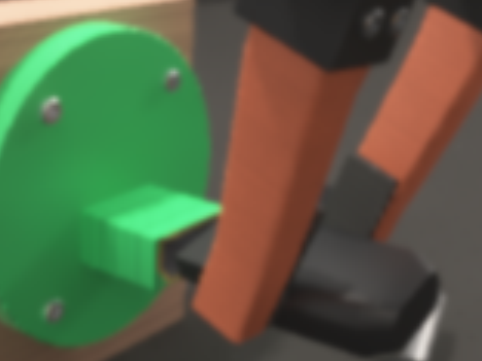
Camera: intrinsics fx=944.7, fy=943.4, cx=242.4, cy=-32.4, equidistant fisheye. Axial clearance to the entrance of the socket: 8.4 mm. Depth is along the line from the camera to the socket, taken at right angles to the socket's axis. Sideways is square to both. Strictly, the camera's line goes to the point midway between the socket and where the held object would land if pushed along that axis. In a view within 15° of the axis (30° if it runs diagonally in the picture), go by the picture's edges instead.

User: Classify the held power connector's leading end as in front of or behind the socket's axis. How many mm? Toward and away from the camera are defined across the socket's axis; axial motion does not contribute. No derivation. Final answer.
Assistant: 6 mm in front
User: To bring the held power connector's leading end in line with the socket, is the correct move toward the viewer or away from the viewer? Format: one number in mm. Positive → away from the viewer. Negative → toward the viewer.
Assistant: 6
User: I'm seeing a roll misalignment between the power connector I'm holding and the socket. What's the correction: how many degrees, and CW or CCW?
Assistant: 16° CW
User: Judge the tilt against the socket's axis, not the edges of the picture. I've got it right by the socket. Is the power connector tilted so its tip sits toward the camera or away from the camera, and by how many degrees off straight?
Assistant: Tip away from the camera, 4°
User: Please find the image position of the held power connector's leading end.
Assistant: (210, 247)
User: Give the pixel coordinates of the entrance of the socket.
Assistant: (192, 248)
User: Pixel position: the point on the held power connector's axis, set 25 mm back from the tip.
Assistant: (305, 277)
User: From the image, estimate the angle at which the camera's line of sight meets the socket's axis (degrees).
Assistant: 57
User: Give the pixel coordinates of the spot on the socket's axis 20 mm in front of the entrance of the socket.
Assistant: (265, 272)
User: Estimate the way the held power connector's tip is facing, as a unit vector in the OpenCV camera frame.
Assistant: [-0.78, -0.08, 0.62]
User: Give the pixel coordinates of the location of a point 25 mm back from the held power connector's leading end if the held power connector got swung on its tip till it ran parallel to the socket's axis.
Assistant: (309, 278)
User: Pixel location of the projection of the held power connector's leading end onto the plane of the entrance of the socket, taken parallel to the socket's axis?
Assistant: (180, 237)
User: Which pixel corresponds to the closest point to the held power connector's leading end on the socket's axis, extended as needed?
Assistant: (222, 258)
